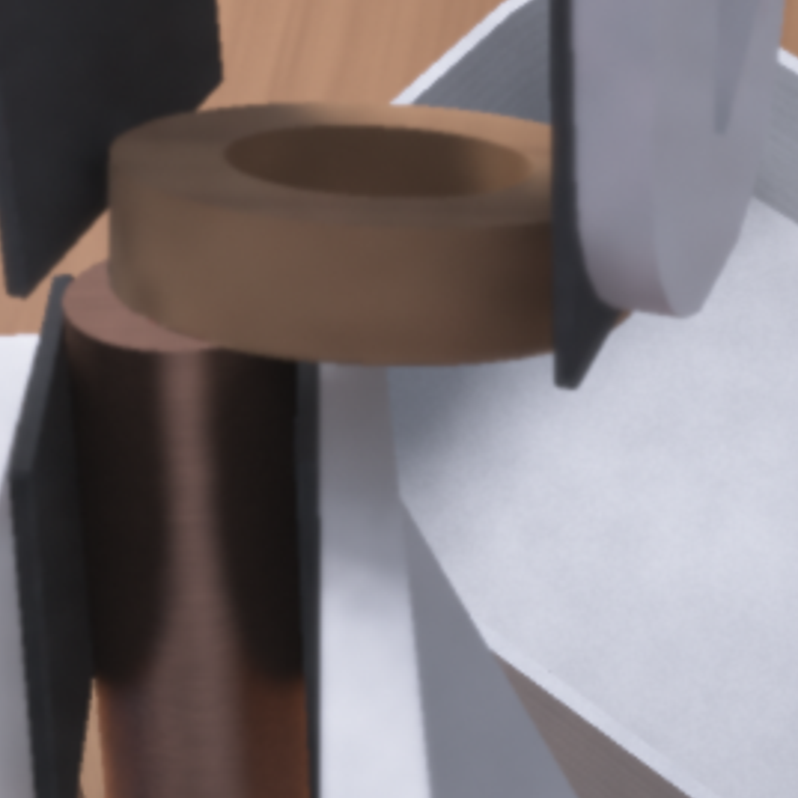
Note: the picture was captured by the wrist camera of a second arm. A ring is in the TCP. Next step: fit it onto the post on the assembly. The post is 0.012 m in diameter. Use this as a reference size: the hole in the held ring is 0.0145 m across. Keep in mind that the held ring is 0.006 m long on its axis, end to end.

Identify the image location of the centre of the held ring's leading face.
[373, 289]
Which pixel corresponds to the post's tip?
[180, 295]
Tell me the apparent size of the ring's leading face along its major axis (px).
528 px
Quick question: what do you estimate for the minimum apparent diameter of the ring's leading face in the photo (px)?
145 px
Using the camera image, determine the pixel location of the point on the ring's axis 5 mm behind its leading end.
[378, 186]
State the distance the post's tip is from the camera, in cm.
15.2 cm
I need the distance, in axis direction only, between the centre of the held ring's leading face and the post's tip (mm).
6.2 mm
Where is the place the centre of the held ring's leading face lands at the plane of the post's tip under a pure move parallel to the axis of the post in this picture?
[376, 403]
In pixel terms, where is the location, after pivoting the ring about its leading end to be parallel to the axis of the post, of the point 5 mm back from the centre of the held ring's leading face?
[371, 193]
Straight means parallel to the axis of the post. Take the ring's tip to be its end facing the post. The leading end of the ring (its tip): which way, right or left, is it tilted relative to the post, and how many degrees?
Left, 4°
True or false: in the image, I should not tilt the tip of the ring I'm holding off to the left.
True
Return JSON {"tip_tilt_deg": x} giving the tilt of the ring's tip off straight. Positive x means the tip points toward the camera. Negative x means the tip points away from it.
{"tip_tilt_deg": 11}
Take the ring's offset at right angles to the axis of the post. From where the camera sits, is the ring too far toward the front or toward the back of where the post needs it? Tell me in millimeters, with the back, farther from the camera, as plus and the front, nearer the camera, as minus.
-12.2 mm
